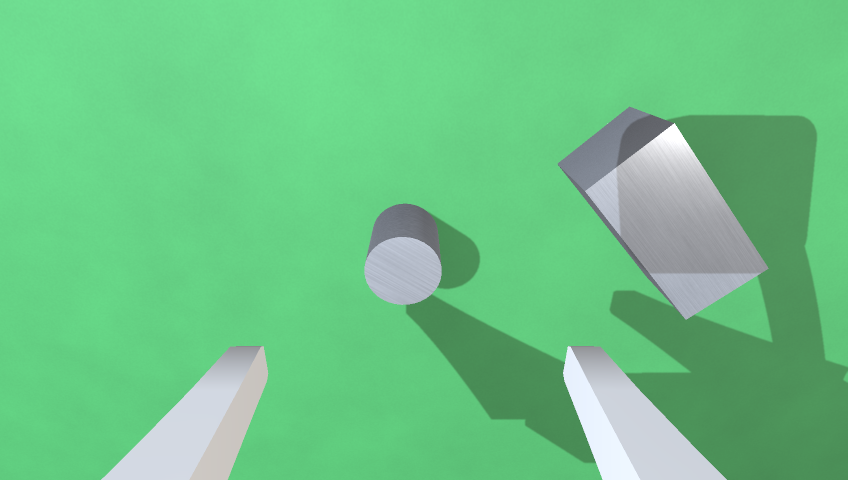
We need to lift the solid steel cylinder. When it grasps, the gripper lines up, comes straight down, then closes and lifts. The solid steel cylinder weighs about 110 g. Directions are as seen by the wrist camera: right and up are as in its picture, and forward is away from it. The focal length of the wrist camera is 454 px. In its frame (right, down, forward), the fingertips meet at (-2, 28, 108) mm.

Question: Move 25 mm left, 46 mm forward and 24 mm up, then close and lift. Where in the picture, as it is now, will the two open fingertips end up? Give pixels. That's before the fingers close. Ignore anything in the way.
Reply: (239, 251) and (449, 252)

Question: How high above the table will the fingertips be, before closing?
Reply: 17 mm

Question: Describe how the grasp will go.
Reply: It's held firmly, and lifts cleanly.

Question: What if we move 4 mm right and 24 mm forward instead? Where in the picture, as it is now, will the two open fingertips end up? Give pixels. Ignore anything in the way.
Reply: (309, 337) and (553, 337)

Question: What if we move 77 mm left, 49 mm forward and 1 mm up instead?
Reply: (91, 318) and (299, 318)
